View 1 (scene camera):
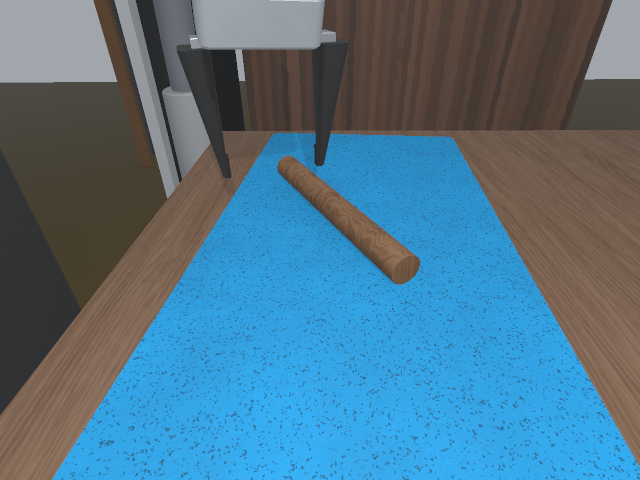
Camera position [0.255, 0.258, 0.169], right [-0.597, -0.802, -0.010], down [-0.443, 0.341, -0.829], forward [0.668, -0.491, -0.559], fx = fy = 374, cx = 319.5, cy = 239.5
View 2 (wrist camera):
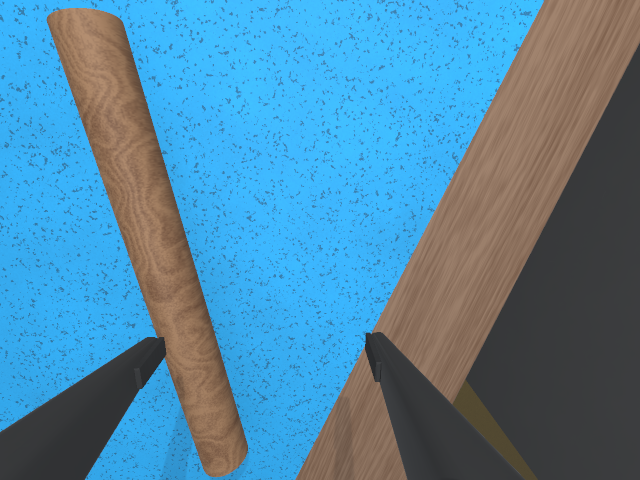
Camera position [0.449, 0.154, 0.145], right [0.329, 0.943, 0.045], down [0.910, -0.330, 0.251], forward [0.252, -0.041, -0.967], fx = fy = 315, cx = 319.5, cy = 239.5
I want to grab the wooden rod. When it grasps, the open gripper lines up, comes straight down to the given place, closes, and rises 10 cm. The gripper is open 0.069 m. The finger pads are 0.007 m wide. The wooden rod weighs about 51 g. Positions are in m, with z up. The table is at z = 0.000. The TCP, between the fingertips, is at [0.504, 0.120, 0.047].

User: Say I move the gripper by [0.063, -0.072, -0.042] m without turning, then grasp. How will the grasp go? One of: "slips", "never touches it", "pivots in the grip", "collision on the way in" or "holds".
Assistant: holds
